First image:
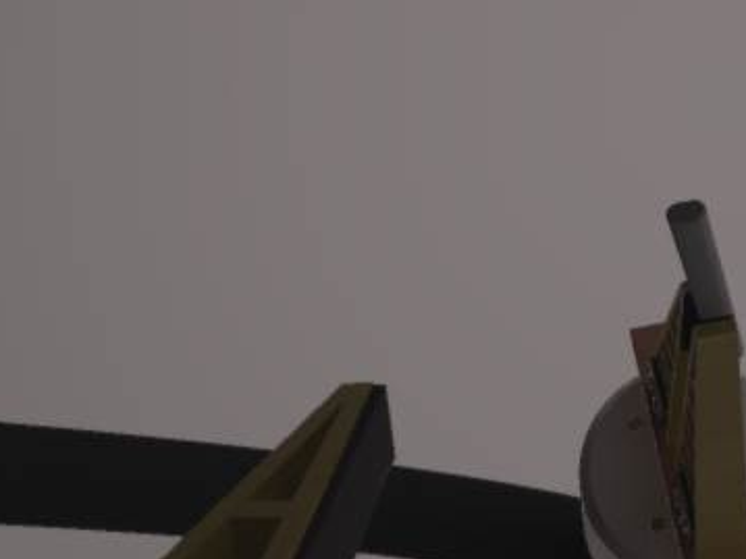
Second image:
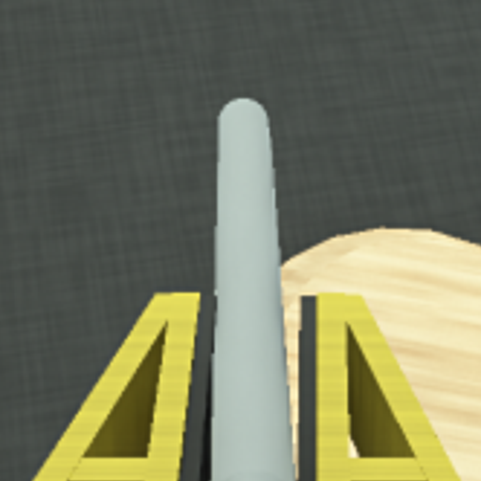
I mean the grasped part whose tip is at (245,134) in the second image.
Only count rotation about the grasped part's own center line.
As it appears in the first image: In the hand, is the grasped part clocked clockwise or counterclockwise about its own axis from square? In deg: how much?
clockwise, 8°
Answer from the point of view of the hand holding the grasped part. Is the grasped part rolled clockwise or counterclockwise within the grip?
counterclockwise
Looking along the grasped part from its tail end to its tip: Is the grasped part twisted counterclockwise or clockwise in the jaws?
counterclockwise
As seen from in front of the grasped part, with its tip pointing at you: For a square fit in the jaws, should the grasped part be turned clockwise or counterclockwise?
counterclockwise
